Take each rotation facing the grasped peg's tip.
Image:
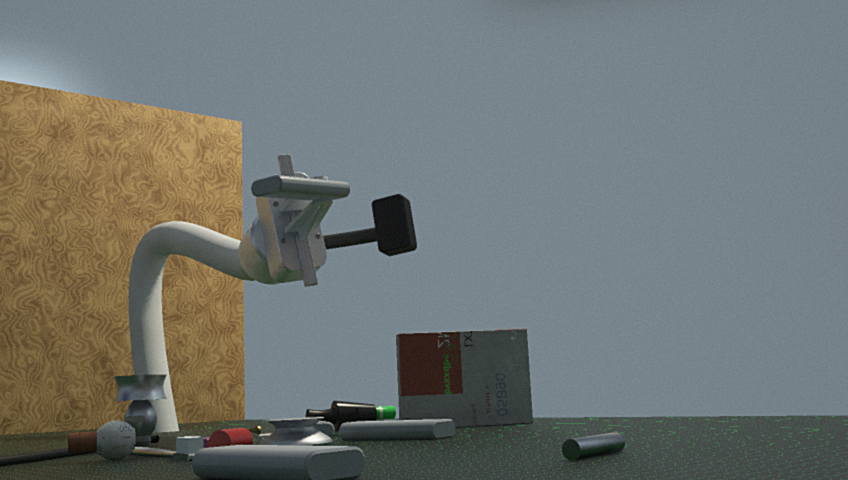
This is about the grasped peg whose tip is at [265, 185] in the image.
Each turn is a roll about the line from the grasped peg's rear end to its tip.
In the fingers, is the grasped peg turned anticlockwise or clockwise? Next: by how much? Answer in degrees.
Clockwise, 10°
